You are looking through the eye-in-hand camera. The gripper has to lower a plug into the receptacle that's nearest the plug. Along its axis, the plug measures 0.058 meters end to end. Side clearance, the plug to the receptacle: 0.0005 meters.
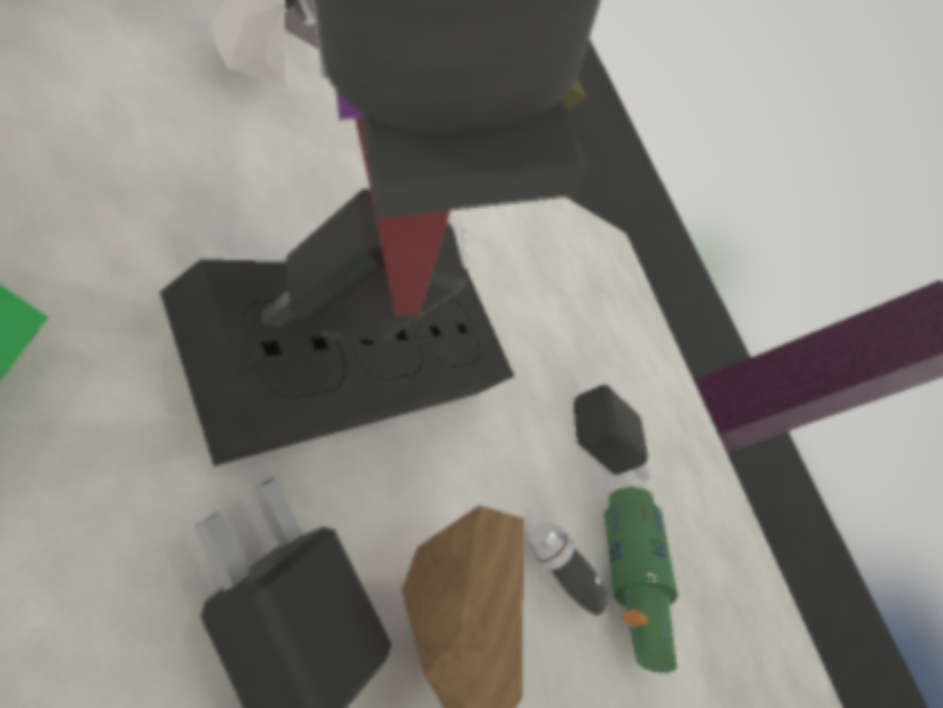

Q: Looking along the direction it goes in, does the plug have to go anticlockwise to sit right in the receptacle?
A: Yes
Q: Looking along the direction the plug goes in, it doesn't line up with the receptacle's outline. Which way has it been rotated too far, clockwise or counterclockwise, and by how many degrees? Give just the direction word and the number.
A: clockwise 18
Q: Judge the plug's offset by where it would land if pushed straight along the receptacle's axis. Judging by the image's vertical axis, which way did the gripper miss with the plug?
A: Up
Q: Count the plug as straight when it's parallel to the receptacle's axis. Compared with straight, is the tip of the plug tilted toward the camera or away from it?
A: The tip is tilted 5° away from the camera.
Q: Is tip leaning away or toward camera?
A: away
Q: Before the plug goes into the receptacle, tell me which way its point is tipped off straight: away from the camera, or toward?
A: Away
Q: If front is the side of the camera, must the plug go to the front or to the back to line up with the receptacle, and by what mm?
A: To the front, 2 mm.
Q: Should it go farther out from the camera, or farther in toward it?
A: Farther in toward the camera, 2 mm.
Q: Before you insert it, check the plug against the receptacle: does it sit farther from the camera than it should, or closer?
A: Farther
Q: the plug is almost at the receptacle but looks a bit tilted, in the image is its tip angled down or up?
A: its tip is angled down.
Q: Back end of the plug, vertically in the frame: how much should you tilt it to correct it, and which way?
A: 3°, down
